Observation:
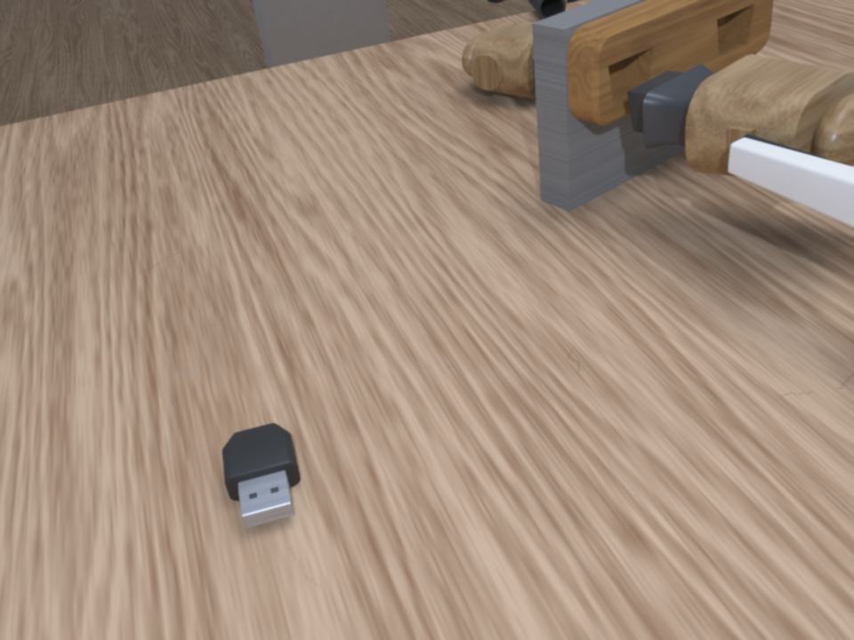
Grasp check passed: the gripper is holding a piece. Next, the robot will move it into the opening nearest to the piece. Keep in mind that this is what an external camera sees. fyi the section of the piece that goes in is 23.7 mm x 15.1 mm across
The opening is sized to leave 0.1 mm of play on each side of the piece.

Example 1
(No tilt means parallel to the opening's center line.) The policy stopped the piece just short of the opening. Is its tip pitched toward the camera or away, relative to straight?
Its tip is pitched toward the camera.
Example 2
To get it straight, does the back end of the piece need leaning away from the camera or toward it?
Toward the camera
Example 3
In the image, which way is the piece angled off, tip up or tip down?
Tip down
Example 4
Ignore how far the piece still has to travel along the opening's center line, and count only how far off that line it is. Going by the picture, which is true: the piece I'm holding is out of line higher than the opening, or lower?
lower
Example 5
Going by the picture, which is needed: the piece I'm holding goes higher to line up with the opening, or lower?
higher
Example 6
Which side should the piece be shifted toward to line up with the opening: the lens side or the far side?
the lens side
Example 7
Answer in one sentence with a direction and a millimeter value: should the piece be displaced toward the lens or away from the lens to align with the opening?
It should be displaced 3.8 mm toward the lens.
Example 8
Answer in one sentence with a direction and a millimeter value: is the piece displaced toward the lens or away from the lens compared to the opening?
It is displaced 3.8 mm away from the lens.
